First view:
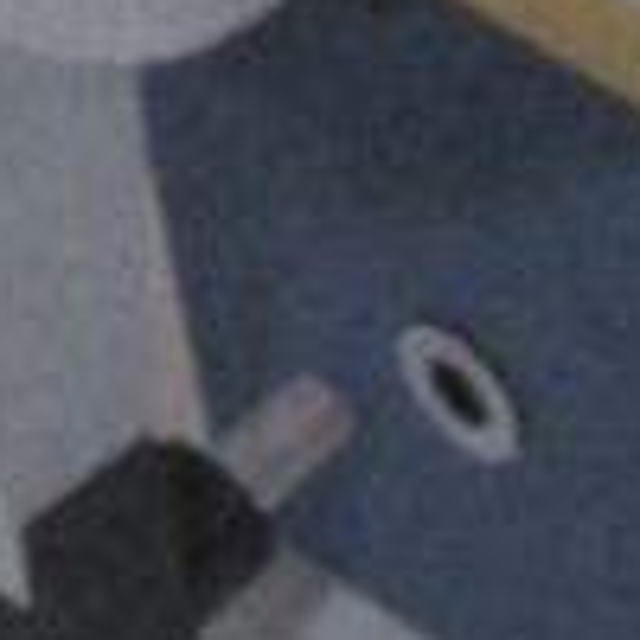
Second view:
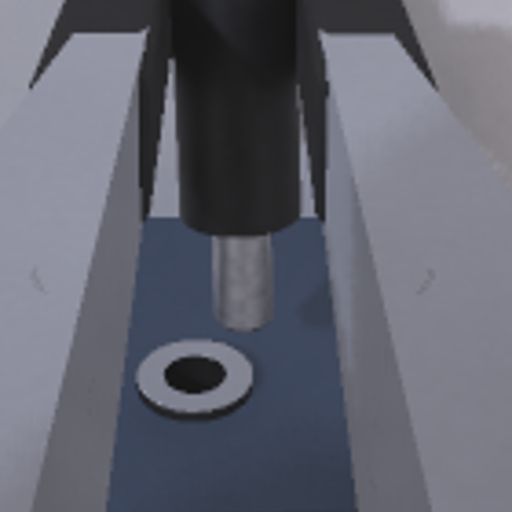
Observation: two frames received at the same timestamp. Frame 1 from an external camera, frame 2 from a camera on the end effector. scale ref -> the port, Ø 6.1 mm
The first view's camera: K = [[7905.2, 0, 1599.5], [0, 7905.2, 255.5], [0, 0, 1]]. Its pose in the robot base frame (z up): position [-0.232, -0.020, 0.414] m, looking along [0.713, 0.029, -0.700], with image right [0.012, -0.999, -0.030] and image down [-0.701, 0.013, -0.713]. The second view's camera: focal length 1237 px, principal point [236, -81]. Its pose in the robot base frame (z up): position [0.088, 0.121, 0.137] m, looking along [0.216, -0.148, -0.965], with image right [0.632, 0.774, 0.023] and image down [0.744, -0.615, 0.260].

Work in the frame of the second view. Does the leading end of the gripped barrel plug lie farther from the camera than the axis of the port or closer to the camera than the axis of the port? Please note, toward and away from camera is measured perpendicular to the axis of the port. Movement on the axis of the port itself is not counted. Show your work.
The second view: tip at [244, 322], port at [195, 374]
The first view: tip at [331, 397], port at [458, 393]
Let g be the gap along the axis, d the offset away from the second view's camera, and s the offset to the right in the second view
s ≈ 4.7 mm
In the second view it looks 4.5 mm out along the axis: 0.82 g + 0.58 d - 0.01 s = 4.5
In the first view it looks -5.0 mm across the axis (down is positive): 0.63 d - 0.78 s = -5.0
Solving: g = 7.0 mm, d = -2.1 mm
=> Closer

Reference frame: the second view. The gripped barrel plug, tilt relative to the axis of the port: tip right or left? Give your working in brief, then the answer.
Tip at [244, 322]
20 mm back along its center line: [237, 117]
If it were straight, that would be at [245, 124]
The difference has a component of 8.2 px left
At about 11.09 px/mm, that's 8.2 / 11.09 = 0.7 mm
Its rear end leans asin(0.7 / 20) = 2° that way, so its tip points right
=> Right

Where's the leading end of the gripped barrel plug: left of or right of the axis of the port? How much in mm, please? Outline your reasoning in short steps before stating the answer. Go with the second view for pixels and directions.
Tip at [244, 322], port at [195, 374]
Gap along the axis ≈ 7.0 mm
Pushed straight in, it lands at [244, 388]
Its miss has a component of 49.0 px right
Scale that way ≈ 10.42 px/mm
Offset = 49.0 / 10.42 = 4.7 mm
=> 4.7 mm right

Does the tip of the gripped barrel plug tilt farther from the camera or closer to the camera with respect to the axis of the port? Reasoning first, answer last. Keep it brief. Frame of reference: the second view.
If it were straight, the gripped barrel plug would be seen about 57° from end-on
It's seen about 62° from end-on
Its rear end leans 62 - 57 = 5° farther from the camera, so its tip points closer to the camera
=> Closer
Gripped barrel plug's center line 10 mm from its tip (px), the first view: [228, 491]
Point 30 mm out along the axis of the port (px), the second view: [193, 84]
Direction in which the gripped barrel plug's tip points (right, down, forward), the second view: [0.03, 0.98, 0.18]
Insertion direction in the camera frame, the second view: [0.00, 0.97, 0.26]
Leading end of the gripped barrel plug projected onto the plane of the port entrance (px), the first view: [406, 340]

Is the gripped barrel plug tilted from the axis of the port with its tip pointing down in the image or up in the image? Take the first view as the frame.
Up
